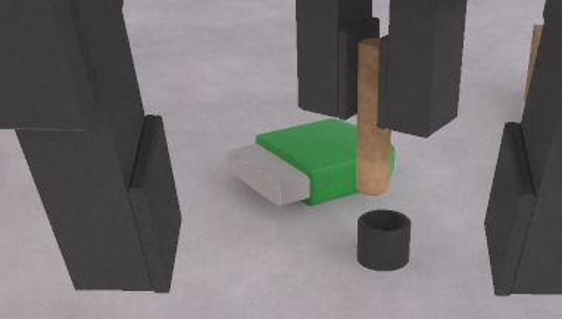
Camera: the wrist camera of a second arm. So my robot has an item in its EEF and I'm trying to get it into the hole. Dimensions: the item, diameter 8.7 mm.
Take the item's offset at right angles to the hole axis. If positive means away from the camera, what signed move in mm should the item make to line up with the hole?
-1.8 mm
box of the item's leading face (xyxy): [358, 183, 386, 195]
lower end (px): (372, 189)
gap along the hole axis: 8.1 mm
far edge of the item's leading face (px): (372, 183)
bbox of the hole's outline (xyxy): [363, 211, 405, 230]
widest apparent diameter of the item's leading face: 27 px
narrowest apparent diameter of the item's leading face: 11 px
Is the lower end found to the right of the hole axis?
no
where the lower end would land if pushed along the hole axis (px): (371, 217)
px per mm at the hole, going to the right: 3.7
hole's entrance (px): (384, 220)
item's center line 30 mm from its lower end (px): (375, 76)
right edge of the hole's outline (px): (405, 221)
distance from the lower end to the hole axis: 3.9 mm
